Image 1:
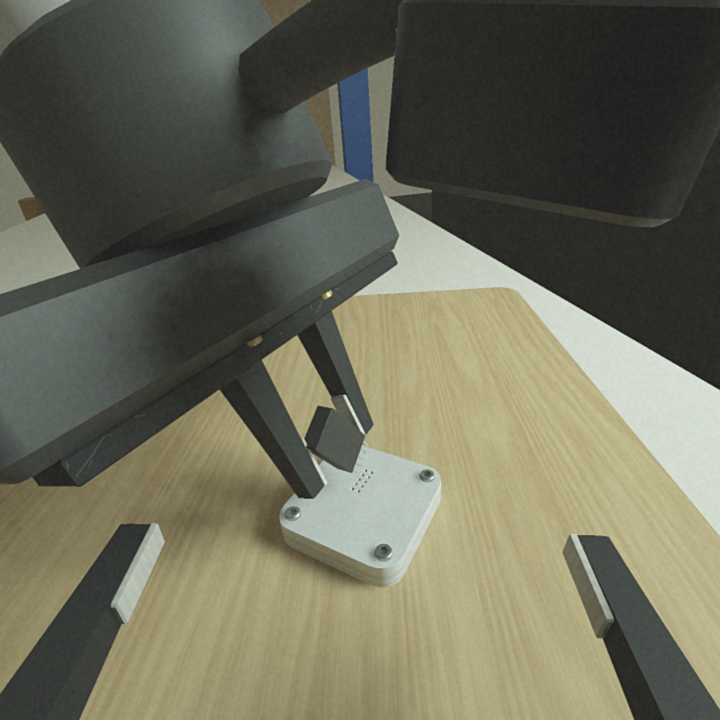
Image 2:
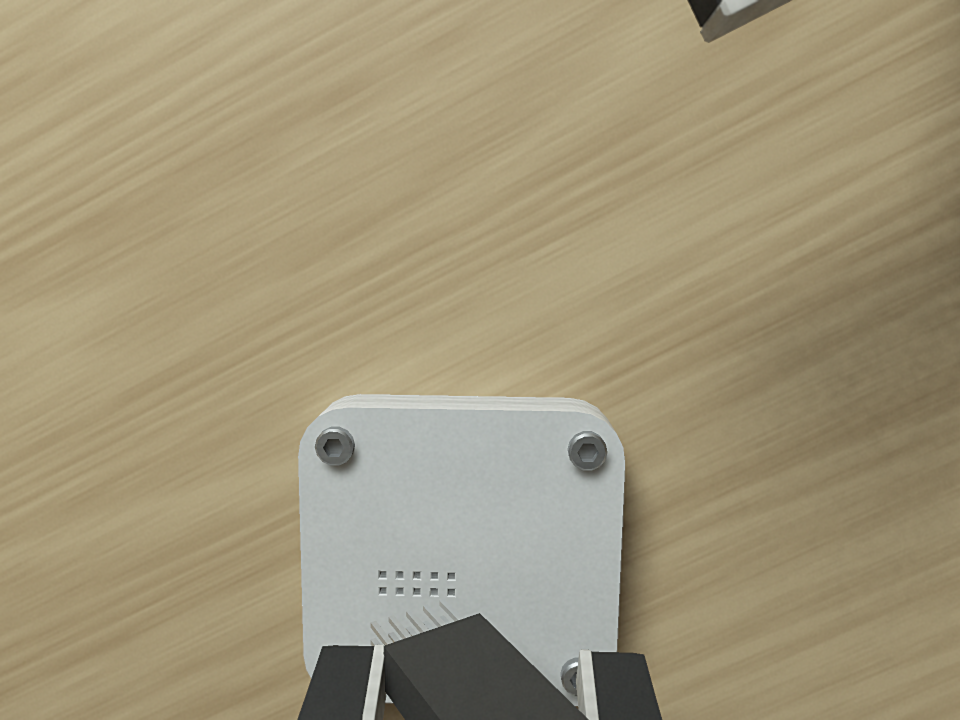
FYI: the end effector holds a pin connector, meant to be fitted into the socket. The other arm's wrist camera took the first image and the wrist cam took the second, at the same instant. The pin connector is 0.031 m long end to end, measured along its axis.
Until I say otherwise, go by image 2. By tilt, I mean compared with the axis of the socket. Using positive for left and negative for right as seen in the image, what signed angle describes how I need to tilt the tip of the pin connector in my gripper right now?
-34.7°
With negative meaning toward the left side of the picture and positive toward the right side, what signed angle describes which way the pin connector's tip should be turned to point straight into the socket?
+34.7°
